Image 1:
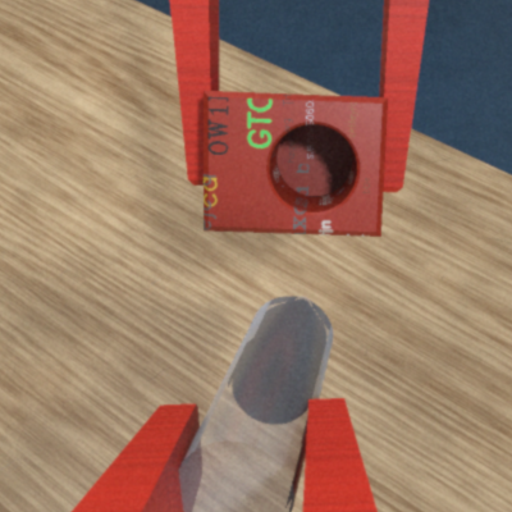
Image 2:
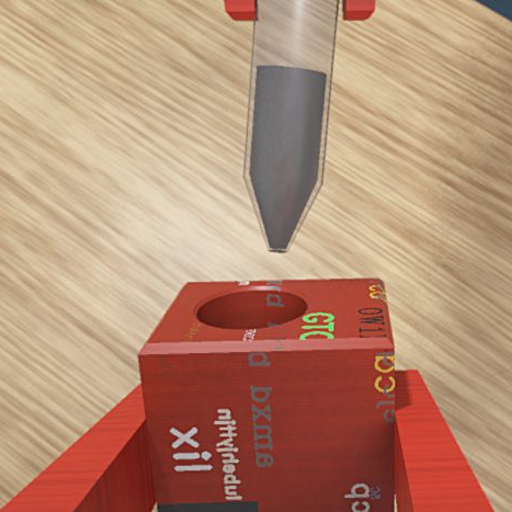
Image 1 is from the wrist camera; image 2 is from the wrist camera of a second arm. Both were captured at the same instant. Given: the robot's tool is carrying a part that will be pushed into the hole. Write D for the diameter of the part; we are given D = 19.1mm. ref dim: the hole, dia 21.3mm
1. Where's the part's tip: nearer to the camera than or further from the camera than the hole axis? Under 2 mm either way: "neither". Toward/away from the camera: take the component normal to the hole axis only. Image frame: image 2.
further

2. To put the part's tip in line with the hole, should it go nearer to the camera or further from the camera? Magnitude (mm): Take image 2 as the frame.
nearer, 33.2 mm

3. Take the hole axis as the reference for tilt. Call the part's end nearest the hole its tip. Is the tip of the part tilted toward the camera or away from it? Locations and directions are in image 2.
toward

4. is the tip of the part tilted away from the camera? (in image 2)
no

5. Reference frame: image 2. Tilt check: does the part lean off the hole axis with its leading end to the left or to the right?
left

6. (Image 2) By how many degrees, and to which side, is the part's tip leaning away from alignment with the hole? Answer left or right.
7.6 degrees, left
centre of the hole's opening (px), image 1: (313, 169)
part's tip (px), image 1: (302, 305)
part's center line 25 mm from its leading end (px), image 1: (286, 349)
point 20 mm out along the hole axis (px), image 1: (312, 177)
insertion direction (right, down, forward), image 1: [-0.03, -0.23, 0.97]
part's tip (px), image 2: (277, 251)
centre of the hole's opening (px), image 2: (252, 305)
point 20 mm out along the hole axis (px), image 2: (245, 205)
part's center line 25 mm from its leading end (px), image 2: (285, 147)
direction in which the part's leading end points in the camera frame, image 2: [-0.10, 0.98, 0.15]
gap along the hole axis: 0.6 mm
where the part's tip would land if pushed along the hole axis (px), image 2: (277, 253)
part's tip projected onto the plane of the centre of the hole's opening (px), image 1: (302, 304)

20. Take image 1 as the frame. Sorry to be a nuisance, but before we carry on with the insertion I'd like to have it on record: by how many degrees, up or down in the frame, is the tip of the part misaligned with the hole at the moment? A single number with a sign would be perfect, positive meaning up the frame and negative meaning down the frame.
+8.2°

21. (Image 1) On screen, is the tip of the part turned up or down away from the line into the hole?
up
